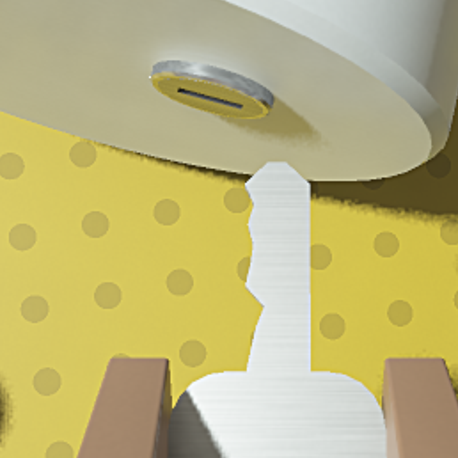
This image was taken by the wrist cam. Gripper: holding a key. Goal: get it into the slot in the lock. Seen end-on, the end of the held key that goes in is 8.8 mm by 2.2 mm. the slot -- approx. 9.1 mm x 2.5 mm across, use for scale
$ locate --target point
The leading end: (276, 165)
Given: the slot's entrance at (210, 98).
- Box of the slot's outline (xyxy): [177, 87, 243, 109]
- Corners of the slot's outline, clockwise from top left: (178, 87), (243, 104), (241, 109), (177, 91)
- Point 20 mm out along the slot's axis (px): (174, 238)
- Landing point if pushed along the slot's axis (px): (288, 119)
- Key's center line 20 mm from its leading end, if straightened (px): (242, 306)
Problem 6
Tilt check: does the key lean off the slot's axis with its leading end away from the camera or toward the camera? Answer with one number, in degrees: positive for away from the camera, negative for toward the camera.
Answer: 6
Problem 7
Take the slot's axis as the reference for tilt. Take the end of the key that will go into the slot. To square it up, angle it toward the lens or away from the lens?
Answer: Toward the lens
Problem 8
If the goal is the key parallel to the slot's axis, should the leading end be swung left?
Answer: No
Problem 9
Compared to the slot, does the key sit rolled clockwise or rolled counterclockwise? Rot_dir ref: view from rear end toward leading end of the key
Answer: Counterclockwise
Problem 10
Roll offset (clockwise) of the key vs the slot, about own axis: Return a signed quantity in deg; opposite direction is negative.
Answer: -8
